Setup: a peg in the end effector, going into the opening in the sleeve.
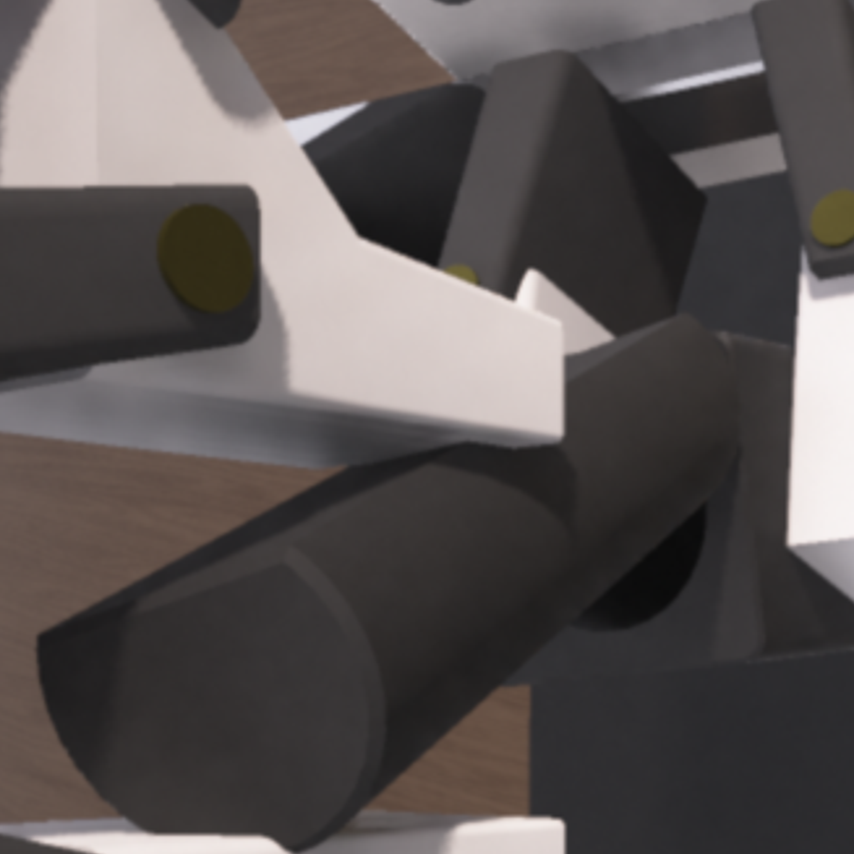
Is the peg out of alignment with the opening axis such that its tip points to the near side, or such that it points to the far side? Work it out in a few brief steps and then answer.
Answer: Tip at (627, 408)
50 mm back along its center line: (314, 618)
If it were straight, that would be at (147, 346)
The difference has a component of 144.4 px to the near side
At about 16.4 px/mm, that's 144.4 / 16.4 = 8.8 mm
Its rear end leans asin(8.8 / 50) = 10° that way, so its tip points to the far side
=> far side
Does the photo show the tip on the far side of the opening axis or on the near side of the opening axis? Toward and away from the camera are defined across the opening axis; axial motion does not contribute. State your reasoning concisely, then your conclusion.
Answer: Tip at (627, 408), opening at (600, 514)
Gap along the axis ≈ 2.6 mm
Pushed straight in, it lands at (644, 410)
Its miss has a component of 37.6 px to the near side
Scale that way ≈ 12.02 px/mm
Offset = 37.6 / 12.02 = 3.1 mm
=> near side
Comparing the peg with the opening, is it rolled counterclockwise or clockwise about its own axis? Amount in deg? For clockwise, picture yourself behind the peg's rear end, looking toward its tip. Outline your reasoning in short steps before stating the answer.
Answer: Across its tip, its midline runs from (594, 326) to (660, 488)
Matched to the opening, that would run from (607, 322) to (646, 491)
So it's rolled about 10° counterclockwise
=> counterclockwise, 10 degrees
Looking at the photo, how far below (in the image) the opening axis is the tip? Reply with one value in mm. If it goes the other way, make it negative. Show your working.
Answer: Tip at (627, 408), opening at (600, 514)
Gap along the axis ≈ 2.6 mm
Pushed straight in, it lands at (644, 410)
Its miss has a component of 106.7 px toward the top of the picture
Scale that way ≈ 13.72 px/mm
Offset = 106.7 / 13.72 = 7.8 mm
=> -7.8
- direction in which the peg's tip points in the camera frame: [0.22, -0.37, 0.90]
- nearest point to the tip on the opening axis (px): (583, 513)
